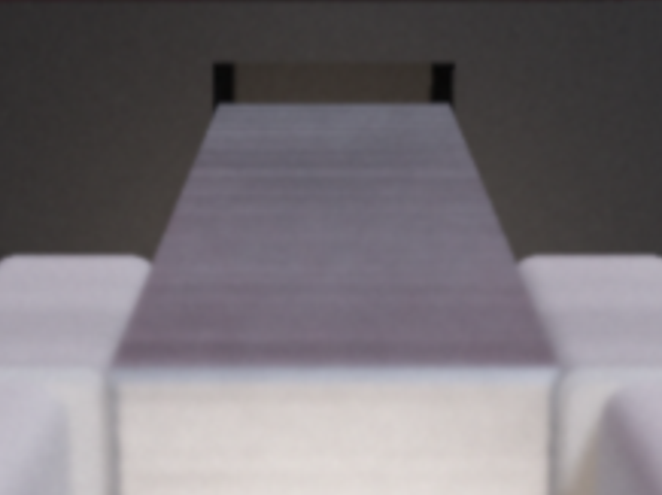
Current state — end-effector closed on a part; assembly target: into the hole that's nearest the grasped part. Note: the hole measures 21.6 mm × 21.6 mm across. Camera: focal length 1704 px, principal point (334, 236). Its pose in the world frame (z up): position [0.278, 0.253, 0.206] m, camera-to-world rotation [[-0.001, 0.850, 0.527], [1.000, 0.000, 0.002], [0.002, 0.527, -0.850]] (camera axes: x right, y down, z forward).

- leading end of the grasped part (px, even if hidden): (334, 215)
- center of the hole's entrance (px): (333, 181)
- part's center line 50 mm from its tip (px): (334, 411)
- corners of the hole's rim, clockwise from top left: (212, 63), (454, 62), (451, 297), (216, 297)
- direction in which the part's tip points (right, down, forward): [0.00, -0.23, 0.97]
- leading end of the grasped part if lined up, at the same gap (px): (333, 205)
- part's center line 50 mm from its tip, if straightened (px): (335, 410)
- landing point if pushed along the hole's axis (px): (333, 191)
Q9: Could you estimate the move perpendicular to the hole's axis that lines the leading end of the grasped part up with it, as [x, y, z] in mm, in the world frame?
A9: [-0.9, 0.0, -0.3]
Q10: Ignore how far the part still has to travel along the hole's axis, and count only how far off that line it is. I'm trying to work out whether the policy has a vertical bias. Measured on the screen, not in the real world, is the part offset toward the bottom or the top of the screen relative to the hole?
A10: Bottom
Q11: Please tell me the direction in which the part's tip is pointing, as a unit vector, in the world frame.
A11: [0.32, 0.00, -0.95]
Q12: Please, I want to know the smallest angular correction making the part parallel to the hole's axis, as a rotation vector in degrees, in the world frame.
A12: [0, 0, 0]
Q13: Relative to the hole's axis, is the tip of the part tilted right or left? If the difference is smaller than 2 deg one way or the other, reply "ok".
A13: ok
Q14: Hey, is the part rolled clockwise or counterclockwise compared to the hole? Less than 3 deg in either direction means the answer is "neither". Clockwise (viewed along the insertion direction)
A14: neither
